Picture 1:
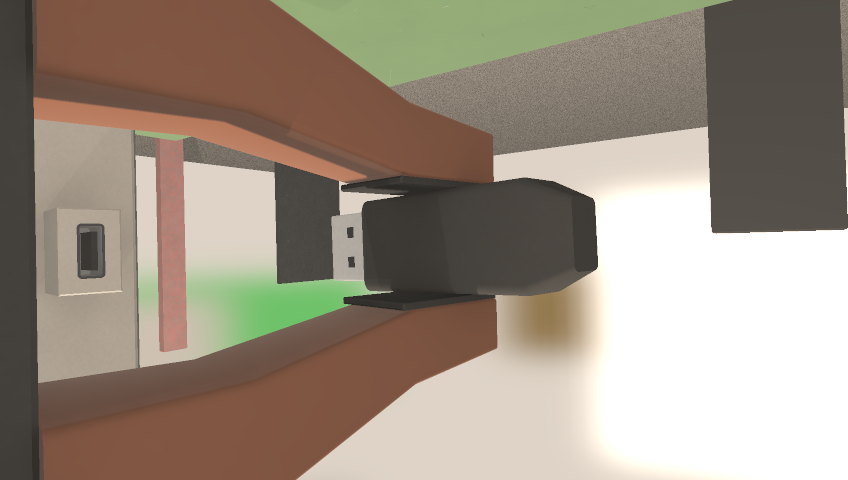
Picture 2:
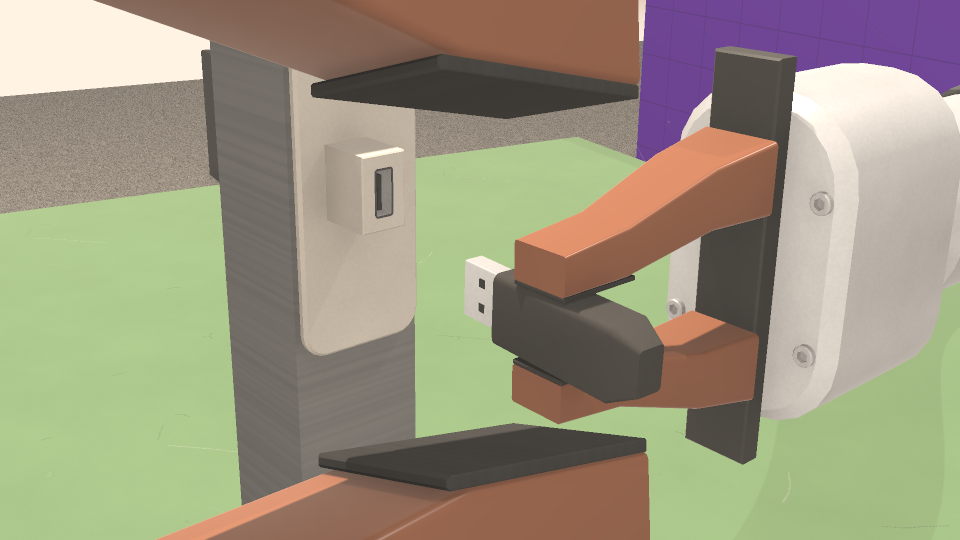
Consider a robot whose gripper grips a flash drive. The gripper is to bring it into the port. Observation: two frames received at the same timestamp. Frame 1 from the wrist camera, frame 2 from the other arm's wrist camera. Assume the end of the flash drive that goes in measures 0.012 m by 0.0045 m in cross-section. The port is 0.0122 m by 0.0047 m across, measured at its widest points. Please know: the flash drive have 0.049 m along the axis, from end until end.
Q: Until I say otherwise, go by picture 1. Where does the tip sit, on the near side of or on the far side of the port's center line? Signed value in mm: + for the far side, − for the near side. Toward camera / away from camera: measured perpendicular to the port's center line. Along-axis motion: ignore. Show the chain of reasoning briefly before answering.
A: Picture 1: tip at (341, 248), port at (91, 251)
Picture 2: tip at (472, 284), port at (384, 192)
Let g be the gap along the axis, d the offset away from picture 1's camera, and s the offset downward in picture 1
s ≈ 1.1 mm
In picture 1 it looks 40.1 mm out along the axis: 0.22 g + 0.98 d - 0.02 s = 40.1
In picture 2 it looks 23.5 mm out along the axis: 0.63 g - 0.69 d - 0.36 s = 23.5
Solving: g = 66.4 mm, d = 26.0 mm
=> 26.0
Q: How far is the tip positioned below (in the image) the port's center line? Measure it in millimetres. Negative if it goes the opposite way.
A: 1.1
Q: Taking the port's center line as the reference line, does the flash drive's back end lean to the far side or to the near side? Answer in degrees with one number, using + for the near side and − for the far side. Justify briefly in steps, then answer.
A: Tip at (341, 248)
30 mm back along its center line: (464, 240)
If it were straight, that would be at (462, 245)
The difference has a component of 3.2 px to the far side
At about 4.4 px/mm, that's 3.2 / 4.4 = 0.7 mm
Its back end leans asin(0.7 / 30) = 1° that way, so its tip points to the near side
=> -1
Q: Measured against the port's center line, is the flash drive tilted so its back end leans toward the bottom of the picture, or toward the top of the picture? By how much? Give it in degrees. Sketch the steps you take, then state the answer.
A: Tip at (341, 248)
30 mm back along its center line: (464, 240)
If it were straight, that would be at (462, 245)
The difference has a component of 4.1 px toward the top of the picture
At about 6.73 px/mm, that's 4.1 / 6.73 = 0.6 mm
Its back end leans asin(0.6 / 30) = 1° that way, so its tip points toward the bottom of the picture
=> Up, 1 deg
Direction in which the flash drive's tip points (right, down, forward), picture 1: [-0.72, 0.05, 0.70]
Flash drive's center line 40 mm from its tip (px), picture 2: (612, 353)
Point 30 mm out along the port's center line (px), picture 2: (457, 220)
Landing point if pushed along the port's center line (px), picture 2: (297, 207)
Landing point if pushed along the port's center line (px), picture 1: (199, 251)
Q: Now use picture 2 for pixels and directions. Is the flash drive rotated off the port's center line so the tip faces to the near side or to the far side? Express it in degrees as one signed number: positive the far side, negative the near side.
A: 1
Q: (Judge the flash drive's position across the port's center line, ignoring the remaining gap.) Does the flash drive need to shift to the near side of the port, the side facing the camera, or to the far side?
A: far
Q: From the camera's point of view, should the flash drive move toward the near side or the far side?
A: Toward the far side.
